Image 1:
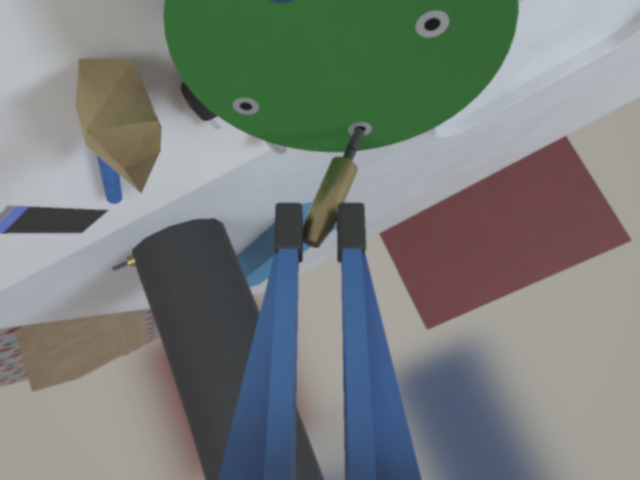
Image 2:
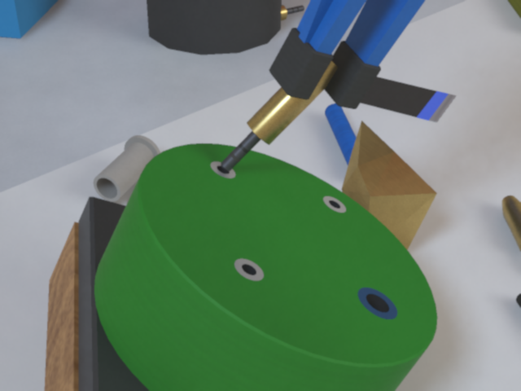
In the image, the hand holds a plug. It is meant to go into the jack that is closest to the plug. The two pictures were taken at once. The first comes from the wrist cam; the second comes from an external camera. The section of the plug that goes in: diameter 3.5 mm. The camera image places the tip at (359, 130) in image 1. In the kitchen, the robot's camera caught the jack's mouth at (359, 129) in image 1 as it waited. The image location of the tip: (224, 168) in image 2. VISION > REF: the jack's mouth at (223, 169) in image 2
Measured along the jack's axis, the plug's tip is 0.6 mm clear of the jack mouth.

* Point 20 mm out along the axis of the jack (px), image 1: (362, 183)
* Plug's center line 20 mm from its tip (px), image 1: (337, 180)
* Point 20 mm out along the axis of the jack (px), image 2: (253, 112)
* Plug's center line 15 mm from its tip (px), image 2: (260, 130)
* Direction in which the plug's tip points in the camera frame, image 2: [-0.70, 0.69, 0.19]
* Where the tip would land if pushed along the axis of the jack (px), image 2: (223, 170)
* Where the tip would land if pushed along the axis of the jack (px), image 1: (359, 129)

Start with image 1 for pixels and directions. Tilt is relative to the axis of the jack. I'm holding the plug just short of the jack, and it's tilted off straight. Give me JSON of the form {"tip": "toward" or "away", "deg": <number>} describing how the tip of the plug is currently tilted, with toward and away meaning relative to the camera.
{"tip": "away", "deg": 3}

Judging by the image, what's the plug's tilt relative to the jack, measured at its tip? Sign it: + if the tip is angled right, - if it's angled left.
22°

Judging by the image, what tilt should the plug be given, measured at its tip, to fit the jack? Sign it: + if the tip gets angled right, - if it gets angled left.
-22°

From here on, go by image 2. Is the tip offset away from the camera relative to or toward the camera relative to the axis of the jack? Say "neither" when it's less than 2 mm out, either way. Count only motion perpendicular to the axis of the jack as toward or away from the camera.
neither
